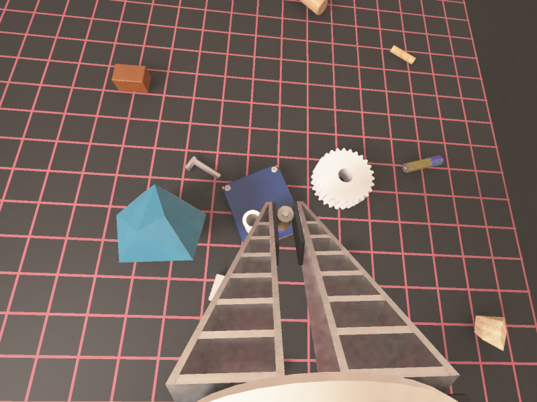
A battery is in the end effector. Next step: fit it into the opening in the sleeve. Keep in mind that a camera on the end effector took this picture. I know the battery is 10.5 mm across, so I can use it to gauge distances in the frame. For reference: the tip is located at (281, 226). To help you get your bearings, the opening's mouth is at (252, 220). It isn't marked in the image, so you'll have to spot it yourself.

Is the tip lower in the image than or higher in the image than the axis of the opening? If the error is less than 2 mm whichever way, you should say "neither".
Lower

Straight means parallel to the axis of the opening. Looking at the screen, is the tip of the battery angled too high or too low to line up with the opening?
Too low

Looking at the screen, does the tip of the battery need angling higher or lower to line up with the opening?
Higher

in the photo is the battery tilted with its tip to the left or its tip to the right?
left

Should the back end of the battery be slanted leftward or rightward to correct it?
It should be slanted leftward.
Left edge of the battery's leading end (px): (274, 225)
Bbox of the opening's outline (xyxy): [246, 213, 259, 226]
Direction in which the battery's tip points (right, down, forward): [-0.01, 0.25, 0.97]

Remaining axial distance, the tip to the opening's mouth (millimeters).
Hard to tell when looking along the axis: about 6 to 29 mm. A side view would help.
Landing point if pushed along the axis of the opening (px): (280, 228)
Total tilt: 3°
